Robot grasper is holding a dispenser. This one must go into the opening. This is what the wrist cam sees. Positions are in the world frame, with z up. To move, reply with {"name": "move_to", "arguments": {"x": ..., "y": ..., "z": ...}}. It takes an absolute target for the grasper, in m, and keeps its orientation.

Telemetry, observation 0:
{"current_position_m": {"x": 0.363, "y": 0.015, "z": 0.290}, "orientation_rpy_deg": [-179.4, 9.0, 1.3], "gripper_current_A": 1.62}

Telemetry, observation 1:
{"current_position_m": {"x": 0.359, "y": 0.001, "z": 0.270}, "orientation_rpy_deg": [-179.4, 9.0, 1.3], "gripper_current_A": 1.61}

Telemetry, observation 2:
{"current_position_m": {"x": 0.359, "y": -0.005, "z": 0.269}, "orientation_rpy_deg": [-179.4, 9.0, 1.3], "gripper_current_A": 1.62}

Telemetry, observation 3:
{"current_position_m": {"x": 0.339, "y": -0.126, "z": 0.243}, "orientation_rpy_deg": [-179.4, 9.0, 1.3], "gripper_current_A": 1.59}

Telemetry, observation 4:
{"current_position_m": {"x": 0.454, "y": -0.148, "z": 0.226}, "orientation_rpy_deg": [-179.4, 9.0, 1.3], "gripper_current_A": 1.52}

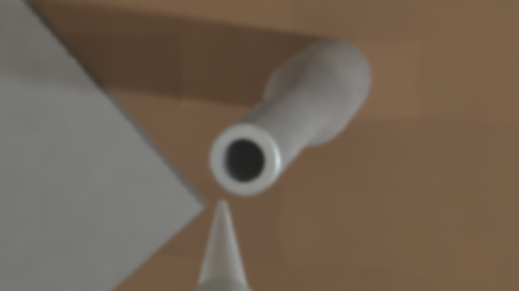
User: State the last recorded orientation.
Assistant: [-179.4, 9.0, 1.3]
